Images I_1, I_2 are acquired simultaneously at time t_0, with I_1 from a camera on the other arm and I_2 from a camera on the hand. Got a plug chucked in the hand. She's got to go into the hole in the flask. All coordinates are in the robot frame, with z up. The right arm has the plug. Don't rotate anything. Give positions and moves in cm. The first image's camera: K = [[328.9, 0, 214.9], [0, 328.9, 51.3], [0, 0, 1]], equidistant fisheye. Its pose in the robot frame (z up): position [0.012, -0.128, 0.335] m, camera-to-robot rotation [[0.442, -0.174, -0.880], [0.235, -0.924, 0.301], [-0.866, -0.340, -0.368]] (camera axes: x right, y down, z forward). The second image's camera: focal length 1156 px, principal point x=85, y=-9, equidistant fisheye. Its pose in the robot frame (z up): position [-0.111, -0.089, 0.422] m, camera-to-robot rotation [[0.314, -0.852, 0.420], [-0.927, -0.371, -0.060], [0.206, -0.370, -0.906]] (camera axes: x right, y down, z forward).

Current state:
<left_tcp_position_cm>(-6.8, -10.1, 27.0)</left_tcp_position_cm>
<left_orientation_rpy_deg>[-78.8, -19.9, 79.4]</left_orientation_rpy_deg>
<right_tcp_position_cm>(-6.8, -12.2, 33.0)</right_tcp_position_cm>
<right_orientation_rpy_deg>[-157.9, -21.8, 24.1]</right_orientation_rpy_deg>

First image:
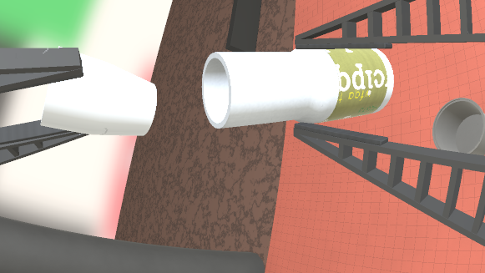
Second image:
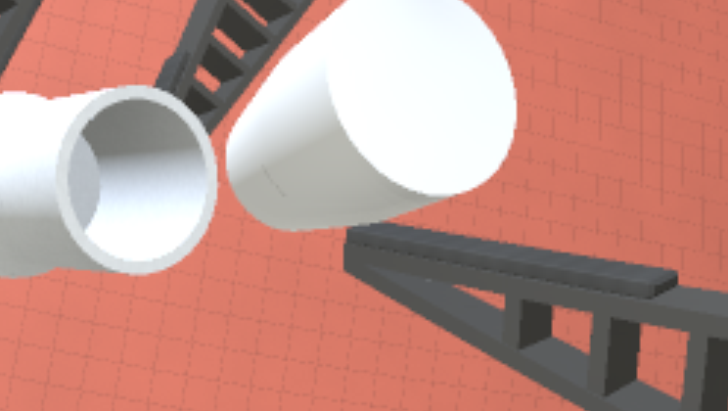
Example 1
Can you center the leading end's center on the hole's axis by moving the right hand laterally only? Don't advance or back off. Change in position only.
(-0.3, 0.4, 0.1)
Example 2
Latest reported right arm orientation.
[-157.9, -21.8, 24.1]
